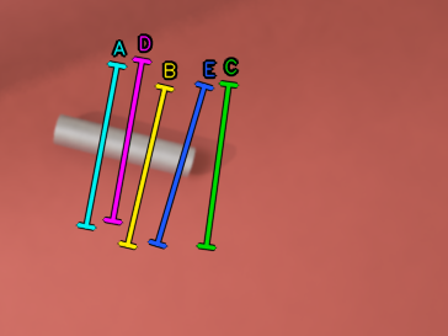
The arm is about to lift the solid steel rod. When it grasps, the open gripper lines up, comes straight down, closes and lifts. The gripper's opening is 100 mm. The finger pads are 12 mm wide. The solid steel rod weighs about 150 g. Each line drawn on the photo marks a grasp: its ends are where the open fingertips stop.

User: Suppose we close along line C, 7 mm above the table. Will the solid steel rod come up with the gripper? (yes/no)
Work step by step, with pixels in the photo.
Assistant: Open fingertips: (206, 246) and (228, 84)
Way in: clear.
Between the pads: nothing. They close 9 mm to the side of it.
Answer: no
